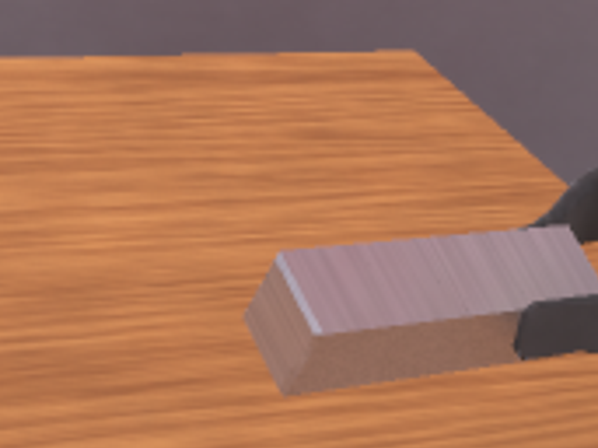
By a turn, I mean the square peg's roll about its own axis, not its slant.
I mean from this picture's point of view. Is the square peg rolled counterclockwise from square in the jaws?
no
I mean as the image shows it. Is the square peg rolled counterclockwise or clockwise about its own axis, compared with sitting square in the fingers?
clockwise
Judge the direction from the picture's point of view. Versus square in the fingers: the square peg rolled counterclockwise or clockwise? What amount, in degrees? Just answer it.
23 degrees clockwise
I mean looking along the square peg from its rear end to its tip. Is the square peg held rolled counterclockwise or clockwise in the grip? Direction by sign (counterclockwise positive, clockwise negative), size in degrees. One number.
23
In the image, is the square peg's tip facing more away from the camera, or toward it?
toward
